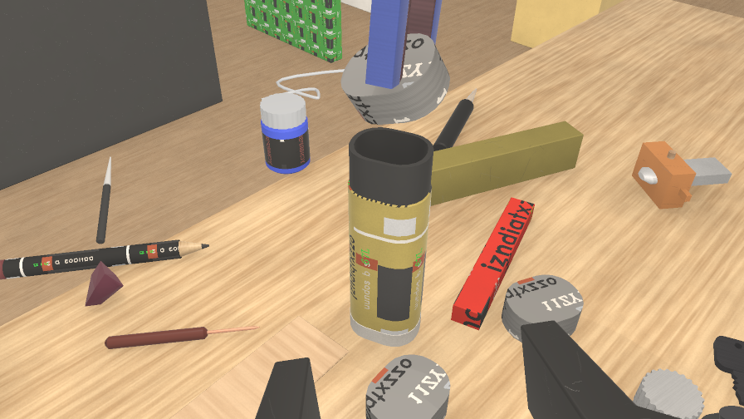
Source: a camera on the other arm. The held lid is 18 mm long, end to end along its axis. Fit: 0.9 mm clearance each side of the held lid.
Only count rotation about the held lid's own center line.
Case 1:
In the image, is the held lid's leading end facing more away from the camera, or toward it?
Away
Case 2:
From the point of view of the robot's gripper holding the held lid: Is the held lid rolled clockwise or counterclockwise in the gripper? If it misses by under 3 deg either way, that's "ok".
Clockwise
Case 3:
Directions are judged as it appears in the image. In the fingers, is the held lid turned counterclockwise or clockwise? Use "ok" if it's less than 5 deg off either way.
Clockwise
